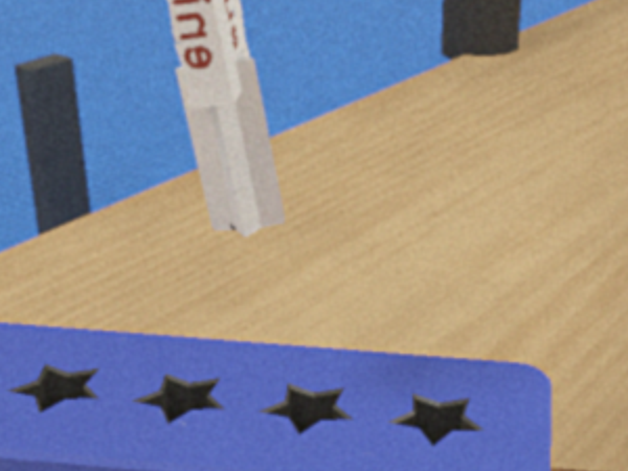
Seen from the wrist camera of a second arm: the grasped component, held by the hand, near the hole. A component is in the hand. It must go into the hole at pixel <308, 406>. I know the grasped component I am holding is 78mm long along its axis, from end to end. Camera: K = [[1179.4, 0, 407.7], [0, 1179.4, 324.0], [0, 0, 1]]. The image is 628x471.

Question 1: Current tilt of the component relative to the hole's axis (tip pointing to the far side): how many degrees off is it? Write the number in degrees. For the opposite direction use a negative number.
-3
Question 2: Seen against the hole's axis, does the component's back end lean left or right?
Left
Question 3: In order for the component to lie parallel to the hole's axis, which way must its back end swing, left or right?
Right
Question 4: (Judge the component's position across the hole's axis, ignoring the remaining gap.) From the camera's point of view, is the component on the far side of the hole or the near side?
The near side
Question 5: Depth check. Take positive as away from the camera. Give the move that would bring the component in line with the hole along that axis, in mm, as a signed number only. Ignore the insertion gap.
+1.0
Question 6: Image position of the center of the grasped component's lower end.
(251, 222)
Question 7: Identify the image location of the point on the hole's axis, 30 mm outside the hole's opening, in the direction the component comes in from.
(303, 189)
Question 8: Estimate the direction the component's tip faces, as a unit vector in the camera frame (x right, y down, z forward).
[0.13, 0.88, 0.46]
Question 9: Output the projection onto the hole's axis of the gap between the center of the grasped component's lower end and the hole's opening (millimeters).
26.5 mm
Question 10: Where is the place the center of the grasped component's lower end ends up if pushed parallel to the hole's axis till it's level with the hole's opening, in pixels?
(260, 413)
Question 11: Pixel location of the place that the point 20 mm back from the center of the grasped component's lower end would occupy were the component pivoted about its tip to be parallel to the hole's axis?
(243, 51)
